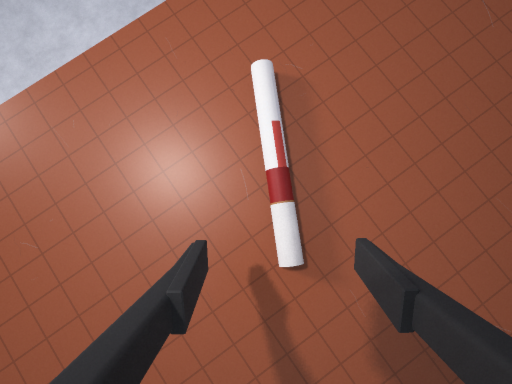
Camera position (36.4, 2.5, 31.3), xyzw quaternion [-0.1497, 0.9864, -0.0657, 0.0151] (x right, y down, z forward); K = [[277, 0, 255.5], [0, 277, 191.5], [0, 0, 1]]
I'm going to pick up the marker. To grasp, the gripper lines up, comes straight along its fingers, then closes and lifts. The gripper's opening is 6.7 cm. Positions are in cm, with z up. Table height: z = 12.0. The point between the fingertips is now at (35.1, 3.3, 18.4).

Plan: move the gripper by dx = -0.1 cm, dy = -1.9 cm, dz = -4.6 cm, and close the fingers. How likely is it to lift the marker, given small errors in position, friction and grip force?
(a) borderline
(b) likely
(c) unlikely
c

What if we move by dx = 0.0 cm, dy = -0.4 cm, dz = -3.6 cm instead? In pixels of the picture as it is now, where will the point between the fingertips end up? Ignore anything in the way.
(277, 242)
